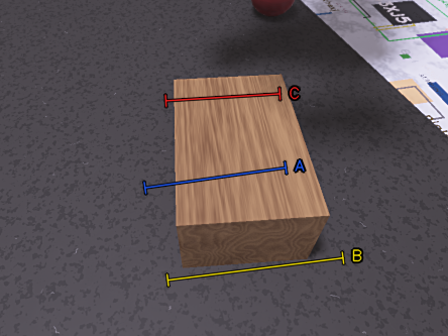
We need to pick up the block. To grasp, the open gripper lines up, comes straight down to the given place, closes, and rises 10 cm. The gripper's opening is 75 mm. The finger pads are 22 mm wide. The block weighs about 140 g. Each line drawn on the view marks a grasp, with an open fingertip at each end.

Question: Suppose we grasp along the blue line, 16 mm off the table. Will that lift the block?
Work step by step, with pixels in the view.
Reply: Open fingertips: [145, 187] and [285, 167]
Way in: a finger hits the block at [289, 119].
Answer: No
